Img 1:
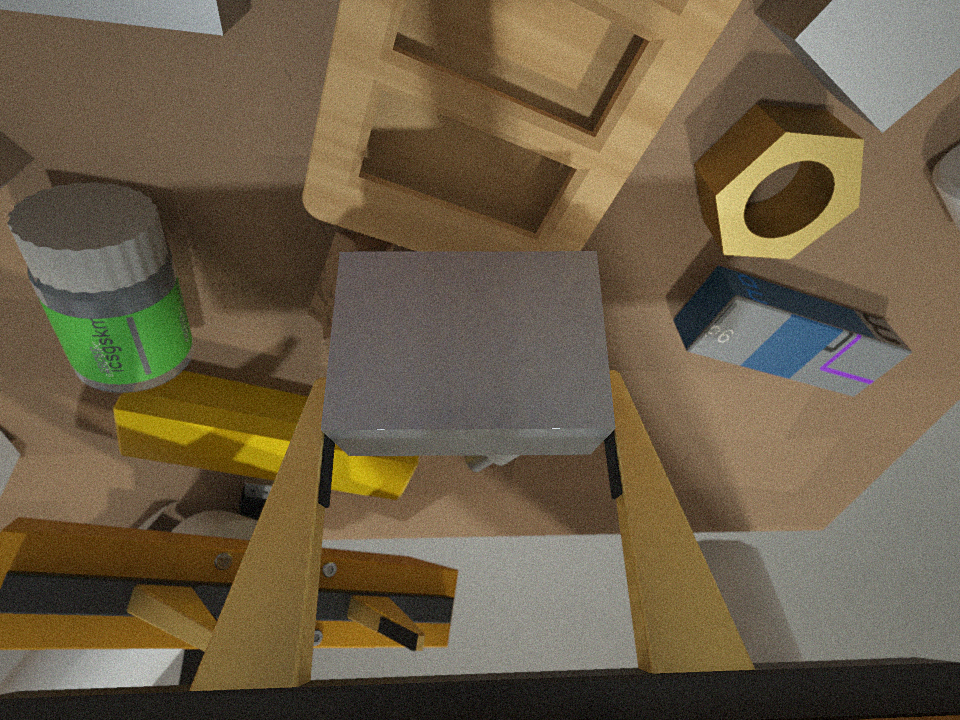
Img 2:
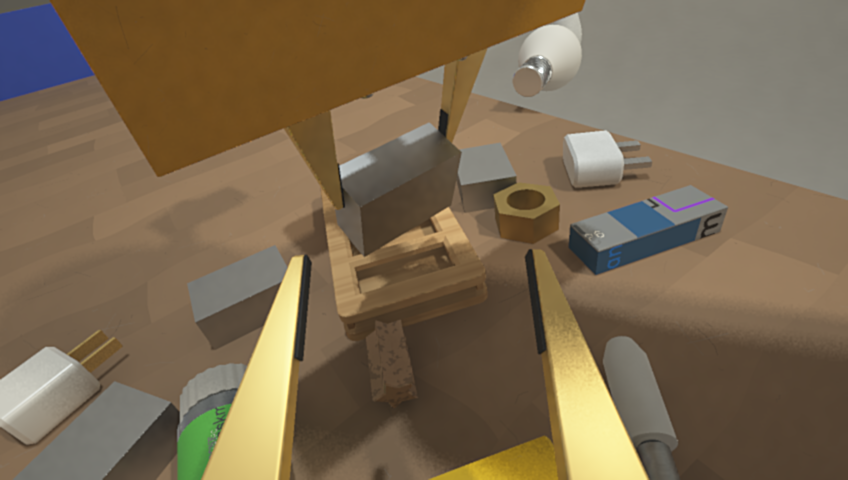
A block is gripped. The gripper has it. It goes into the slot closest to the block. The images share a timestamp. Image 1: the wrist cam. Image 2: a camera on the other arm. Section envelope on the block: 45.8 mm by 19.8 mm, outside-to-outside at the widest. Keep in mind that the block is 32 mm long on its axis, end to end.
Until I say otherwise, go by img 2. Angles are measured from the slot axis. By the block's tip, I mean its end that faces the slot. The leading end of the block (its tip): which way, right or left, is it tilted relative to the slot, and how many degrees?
Left, 9°
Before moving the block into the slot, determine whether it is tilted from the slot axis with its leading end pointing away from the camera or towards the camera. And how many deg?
Away, 21°
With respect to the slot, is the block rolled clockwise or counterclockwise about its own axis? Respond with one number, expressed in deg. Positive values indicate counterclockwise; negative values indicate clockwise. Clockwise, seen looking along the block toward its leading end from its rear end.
23
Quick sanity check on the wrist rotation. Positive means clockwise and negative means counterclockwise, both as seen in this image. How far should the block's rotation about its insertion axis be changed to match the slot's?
23°
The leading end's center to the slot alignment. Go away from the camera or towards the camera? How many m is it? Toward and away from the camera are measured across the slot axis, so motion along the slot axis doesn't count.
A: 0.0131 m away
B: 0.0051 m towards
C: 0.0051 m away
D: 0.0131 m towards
C
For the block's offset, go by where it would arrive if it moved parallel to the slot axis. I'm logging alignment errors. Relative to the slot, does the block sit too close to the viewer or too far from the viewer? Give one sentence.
It sits too close to the viewer.
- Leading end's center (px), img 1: [469, 279]
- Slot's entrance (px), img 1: [468, 177]
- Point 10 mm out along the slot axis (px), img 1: [468, 199]
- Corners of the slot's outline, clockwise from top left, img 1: [380, 93], [578, 173], [537, 244], [357, 181]
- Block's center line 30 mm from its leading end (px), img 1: [469, 429]
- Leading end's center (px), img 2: [396, 214]
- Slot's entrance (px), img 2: [403, 263]
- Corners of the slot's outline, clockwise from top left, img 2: [353, 264], [442, 238], [455, 262], [358, 291]
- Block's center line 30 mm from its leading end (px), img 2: [397, 165]
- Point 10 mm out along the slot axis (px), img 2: [399, 247]
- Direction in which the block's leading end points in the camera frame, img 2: [-0.08, 0.55, 0.83]
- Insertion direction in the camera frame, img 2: [0.15, 0.78, 0.61]
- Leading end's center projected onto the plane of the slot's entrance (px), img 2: [408, 269]
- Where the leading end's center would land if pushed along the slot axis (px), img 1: [466, 199]
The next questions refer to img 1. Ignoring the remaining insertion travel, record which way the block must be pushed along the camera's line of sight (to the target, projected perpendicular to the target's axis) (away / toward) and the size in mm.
Toward, 5.5 mm
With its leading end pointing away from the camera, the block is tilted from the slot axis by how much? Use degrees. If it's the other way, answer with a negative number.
-22
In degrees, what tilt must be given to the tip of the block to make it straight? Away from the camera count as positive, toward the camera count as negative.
+22°
